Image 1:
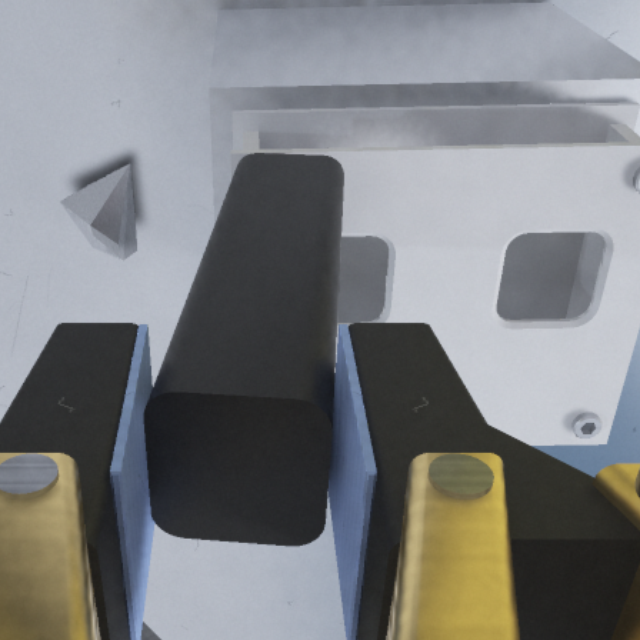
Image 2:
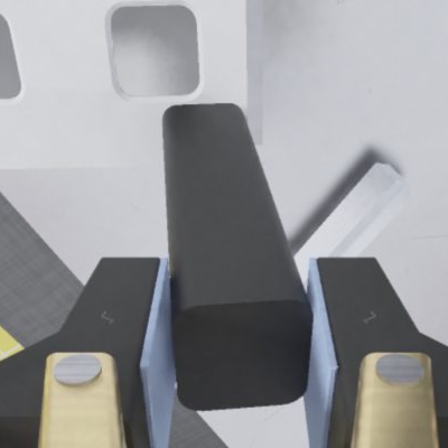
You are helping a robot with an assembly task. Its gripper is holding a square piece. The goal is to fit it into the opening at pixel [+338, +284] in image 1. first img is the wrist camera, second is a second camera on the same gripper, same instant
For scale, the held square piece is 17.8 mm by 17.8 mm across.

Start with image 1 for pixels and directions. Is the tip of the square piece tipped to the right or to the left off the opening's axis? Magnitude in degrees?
6 degrees right
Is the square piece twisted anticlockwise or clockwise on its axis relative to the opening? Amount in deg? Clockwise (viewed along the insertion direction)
1 degree clockwise
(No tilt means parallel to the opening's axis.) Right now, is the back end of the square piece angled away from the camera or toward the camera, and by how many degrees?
Toward the camera, 3 degrees
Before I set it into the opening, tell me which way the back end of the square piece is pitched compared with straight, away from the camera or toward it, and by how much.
Toward the camera by 3°
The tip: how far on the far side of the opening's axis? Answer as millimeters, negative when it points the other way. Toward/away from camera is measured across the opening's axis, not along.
-19
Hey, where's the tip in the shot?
(288, 207)
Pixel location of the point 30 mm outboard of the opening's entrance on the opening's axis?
(355, 371)
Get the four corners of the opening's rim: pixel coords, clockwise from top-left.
(290, 239), (391, 237), (384, 326), (289, 328)
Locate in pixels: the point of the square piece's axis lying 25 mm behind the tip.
(276, 268)
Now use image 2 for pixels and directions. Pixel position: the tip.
(204, 144)
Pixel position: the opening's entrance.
(155, 53)
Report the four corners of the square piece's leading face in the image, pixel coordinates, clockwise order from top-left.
(160, 105), (244, 102), (244, 180), (166, 184)
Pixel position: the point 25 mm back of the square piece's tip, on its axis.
(213, 194)
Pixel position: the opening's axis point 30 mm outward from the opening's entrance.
(137, 94)
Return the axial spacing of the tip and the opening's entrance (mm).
6
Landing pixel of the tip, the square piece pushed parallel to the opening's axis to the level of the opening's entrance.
(205, 135)
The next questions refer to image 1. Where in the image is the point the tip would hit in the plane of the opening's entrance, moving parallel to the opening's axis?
(287, 193)
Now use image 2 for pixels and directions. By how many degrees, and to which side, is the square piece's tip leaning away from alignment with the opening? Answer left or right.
7 degrees, left
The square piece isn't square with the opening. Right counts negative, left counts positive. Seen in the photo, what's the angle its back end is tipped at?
-7°
